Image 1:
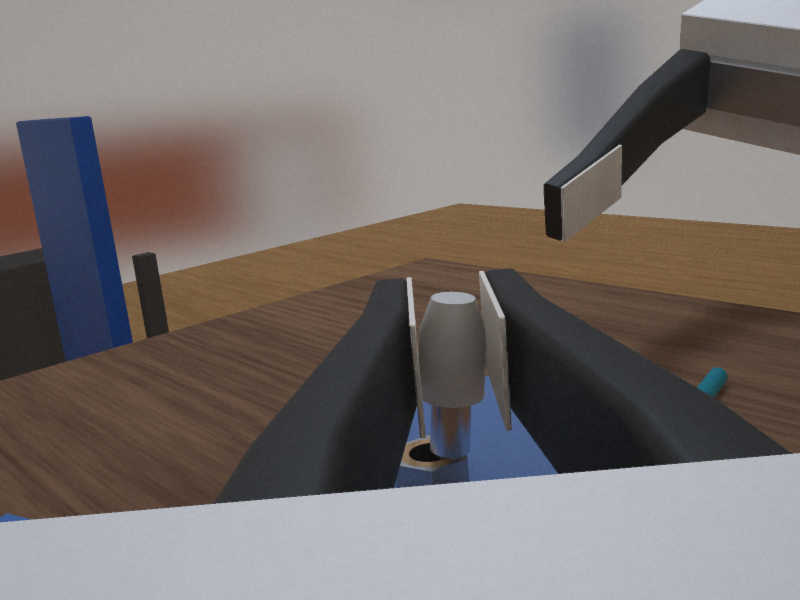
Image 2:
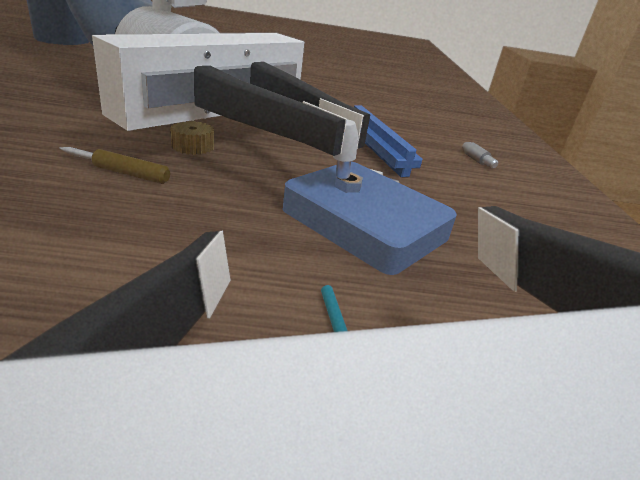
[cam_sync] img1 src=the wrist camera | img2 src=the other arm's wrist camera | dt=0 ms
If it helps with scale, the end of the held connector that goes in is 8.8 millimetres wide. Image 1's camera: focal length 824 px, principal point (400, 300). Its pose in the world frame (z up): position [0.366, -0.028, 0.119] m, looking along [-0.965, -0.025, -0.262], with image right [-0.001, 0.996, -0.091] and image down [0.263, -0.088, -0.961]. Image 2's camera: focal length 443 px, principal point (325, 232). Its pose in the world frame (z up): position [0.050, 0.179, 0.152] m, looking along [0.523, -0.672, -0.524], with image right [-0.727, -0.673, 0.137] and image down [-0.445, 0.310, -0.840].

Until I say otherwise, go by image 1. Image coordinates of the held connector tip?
(450, 453)
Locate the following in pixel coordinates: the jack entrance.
(430, 452)
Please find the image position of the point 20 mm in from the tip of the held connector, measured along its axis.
(451, 368)
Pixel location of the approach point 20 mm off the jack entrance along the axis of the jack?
(422, 367)
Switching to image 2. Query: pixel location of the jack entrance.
(349, 177)
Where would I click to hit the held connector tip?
(342, 177)
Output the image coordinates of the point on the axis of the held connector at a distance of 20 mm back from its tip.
(345, 147)
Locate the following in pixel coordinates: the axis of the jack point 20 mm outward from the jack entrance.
(355, 147)
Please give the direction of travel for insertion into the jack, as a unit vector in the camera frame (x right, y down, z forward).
[-0.14, 0.84, 0.52]
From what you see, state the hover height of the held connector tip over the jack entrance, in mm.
0
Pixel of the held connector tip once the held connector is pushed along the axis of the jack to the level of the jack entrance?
(342, 177)
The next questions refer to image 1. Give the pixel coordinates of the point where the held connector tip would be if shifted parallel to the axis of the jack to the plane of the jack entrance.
(450, 455)
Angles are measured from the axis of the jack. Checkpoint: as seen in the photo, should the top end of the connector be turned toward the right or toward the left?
left
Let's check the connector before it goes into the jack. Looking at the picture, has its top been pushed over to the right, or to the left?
Right
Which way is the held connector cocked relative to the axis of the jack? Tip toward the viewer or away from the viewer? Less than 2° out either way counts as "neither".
neither
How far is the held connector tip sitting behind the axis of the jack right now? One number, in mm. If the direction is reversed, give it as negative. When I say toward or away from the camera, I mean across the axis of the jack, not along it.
-2
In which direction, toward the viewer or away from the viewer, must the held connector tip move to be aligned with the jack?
away
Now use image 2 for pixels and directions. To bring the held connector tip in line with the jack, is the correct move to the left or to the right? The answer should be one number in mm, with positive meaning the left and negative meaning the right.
-4
